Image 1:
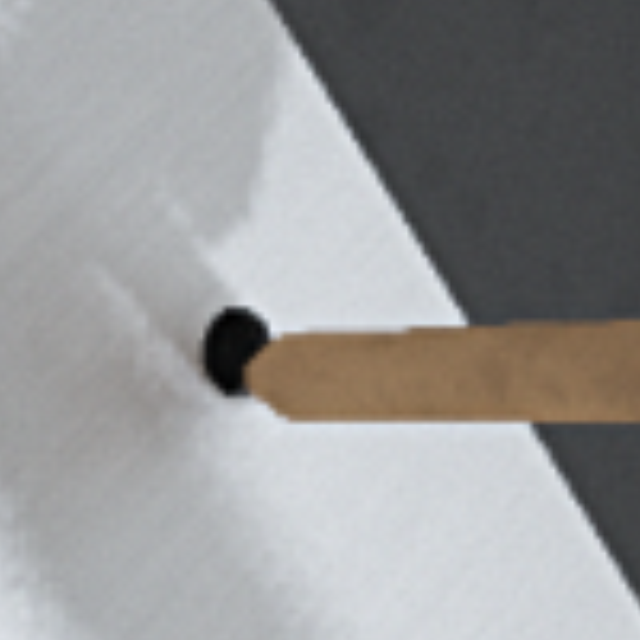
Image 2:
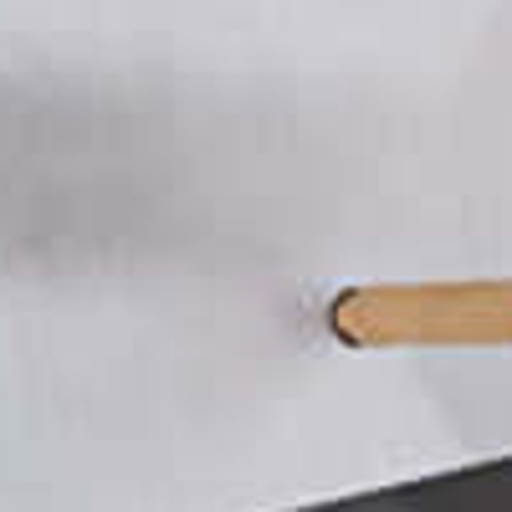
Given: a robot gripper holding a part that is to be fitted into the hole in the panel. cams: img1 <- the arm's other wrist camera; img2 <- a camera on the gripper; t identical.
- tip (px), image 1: (261, 376)
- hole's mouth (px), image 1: (238, 351)
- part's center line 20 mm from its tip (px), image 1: (477, 374)
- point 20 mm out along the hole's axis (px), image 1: (465, 351)
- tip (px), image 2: (347, 317)
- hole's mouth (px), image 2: (355, 317)
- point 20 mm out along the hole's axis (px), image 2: (504, 320)
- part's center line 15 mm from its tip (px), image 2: (462, 313)
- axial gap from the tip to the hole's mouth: 1 mm
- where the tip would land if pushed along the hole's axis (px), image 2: (339, 317)
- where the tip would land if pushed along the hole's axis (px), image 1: (250, 376)
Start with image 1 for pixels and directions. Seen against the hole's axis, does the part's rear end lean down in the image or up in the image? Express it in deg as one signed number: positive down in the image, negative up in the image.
-1
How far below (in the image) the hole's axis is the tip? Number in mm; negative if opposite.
1
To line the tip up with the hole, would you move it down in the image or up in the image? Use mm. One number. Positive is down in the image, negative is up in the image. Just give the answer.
-1
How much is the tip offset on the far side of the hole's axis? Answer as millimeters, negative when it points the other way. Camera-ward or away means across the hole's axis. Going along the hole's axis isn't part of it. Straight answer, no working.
1
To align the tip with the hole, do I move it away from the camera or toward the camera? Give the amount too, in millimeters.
toward, 1 mm
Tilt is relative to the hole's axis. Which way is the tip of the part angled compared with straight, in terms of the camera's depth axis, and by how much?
Away from the camera, 3°
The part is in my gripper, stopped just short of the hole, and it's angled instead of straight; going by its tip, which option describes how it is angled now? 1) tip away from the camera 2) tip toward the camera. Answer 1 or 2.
1
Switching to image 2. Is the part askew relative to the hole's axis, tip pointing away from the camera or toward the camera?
toward
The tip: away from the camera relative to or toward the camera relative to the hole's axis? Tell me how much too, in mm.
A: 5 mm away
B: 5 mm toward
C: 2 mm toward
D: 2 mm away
C
